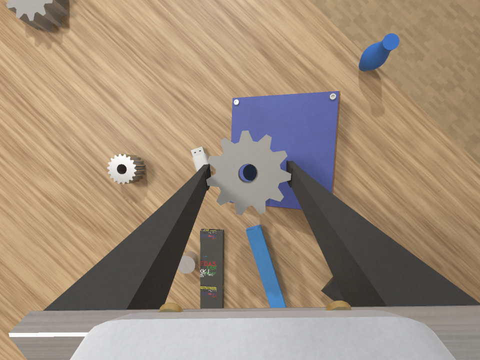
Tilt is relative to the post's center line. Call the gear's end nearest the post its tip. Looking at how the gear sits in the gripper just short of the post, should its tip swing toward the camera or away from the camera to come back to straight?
Its tip should swing 16° toward the camera.

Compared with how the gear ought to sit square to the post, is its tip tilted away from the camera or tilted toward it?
Away from the camera

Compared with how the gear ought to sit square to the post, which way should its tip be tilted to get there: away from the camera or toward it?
Toward it
